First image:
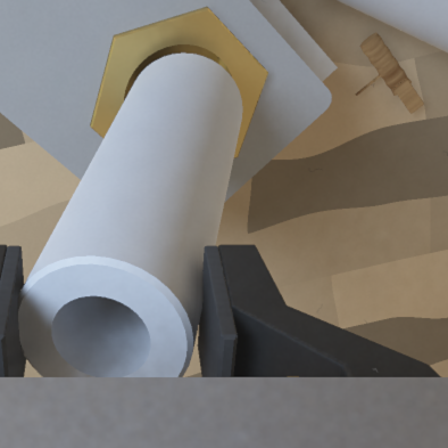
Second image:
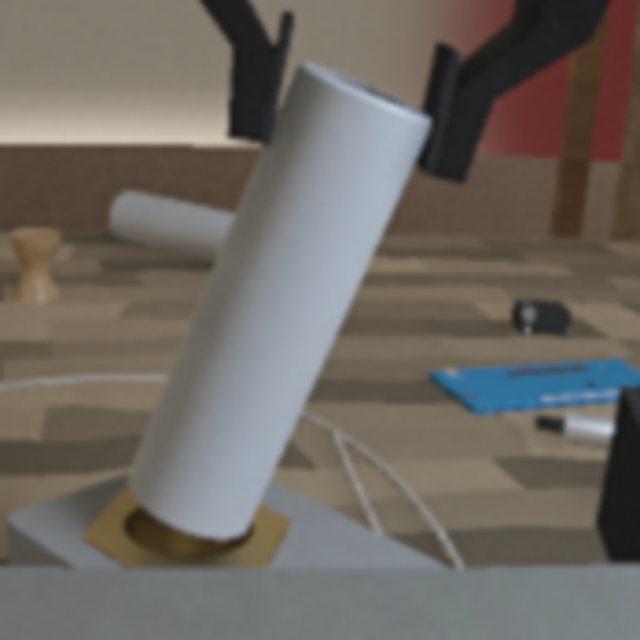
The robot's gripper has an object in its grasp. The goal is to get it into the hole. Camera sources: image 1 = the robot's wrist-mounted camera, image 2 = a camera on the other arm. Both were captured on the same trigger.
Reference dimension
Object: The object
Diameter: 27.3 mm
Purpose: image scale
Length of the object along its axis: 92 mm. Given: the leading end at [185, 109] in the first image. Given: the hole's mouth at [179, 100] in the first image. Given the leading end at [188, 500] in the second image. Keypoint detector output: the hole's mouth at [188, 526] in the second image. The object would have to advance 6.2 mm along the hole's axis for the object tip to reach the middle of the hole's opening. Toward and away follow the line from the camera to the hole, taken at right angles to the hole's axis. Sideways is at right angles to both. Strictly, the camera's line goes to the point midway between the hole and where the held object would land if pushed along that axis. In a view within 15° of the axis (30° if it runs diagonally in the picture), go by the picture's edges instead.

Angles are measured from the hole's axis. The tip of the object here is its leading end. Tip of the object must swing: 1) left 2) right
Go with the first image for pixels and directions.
1
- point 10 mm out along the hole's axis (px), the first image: [187, 115]
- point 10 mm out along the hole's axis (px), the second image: [189, 483]
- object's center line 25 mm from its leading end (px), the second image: [232, 397]
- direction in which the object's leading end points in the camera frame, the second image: [-0.38, 0.85, 0.36]
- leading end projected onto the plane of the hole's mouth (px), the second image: [187, 526]
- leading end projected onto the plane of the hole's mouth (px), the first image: [180, 100]

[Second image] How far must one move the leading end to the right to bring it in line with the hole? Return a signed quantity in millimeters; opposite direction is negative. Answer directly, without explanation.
0
